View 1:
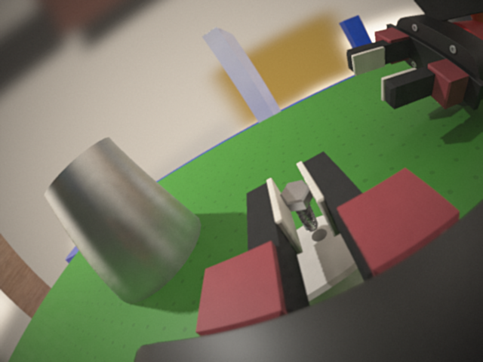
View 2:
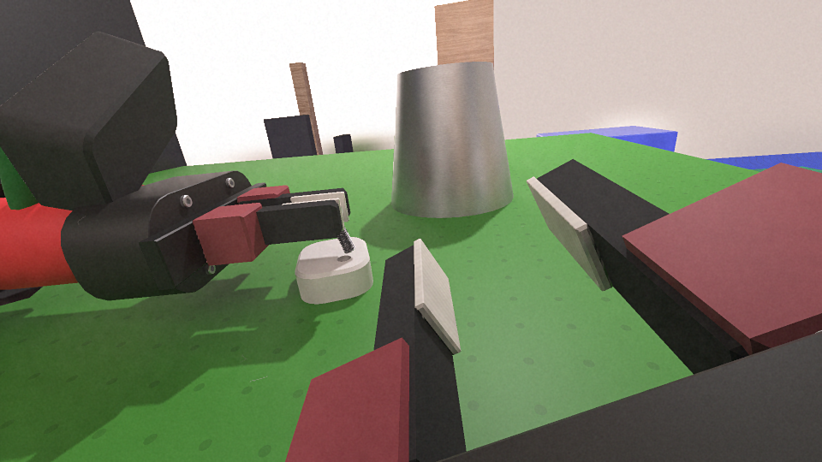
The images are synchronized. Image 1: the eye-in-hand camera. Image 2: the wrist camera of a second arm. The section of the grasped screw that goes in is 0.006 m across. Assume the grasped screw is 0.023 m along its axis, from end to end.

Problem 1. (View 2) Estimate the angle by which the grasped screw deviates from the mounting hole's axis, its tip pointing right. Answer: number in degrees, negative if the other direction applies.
15
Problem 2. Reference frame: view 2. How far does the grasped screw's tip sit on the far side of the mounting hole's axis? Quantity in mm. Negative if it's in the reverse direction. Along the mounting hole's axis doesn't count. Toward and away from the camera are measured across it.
0.4
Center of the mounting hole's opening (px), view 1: (319, 235)
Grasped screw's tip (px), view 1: (311, 225)
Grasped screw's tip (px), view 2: (350, 250)
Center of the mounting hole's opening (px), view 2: (343, 258)
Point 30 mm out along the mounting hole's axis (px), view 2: (332, 198)
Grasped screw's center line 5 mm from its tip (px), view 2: (345, 241)
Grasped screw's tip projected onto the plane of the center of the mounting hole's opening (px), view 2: (351, 256)
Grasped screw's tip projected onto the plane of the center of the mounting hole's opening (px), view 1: (314, 231)
